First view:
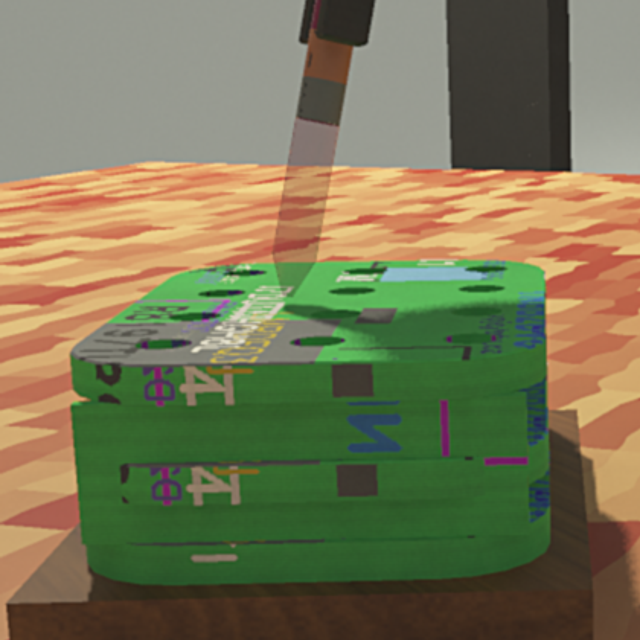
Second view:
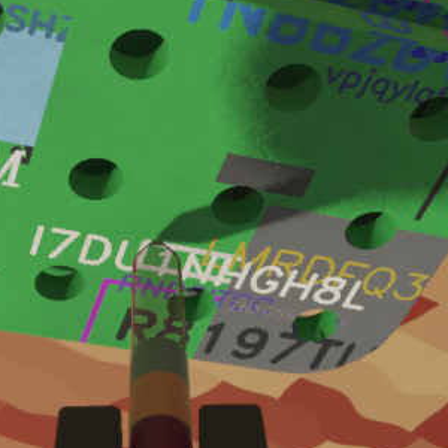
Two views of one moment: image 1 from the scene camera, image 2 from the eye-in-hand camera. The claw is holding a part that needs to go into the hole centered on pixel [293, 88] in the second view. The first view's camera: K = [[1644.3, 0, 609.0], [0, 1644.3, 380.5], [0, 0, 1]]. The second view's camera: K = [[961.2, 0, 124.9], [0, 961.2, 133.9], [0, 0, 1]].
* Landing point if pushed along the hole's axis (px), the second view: (155, 238)
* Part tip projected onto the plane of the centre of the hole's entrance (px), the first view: (287, 304)
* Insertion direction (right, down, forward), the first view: [0.01, 0.98, 0.22]
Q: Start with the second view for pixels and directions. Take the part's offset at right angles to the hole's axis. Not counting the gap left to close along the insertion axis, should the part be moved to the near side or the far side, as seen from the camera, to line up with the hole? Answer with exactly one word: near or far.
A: near
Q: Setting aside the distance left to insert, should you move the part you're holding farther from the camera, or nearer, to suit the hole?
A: Nearer
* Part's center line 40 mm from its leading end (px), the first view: (322, 92)
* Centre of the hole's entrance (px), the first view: (476, 311)
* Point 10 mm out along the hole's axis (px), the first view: (475, 259)
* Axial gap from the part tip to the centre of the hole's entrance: 0.0016 m
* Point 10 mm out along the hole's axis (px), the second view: (305, 124)
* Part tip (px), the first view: (287, 295)
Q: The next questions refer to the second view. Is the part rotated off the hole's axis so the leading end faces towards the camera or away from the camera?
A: Away
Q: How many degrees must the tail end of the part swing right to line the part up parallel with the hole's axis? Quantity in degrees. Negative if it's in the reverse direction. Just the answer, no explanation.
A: 1.1
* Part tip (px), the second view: (156, 244)
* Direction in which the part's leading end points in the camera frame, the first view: [-0.19, 0.98, 0.08]
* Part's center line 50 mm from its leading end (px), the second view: (160, 432)
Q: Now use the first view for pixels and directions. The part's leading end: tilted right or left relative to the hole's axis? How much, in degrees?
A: Left, 12.4 degrees
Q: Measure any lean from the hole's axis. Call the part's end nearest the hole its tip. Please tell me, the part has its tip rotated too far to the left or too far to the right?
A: Too far to the left.
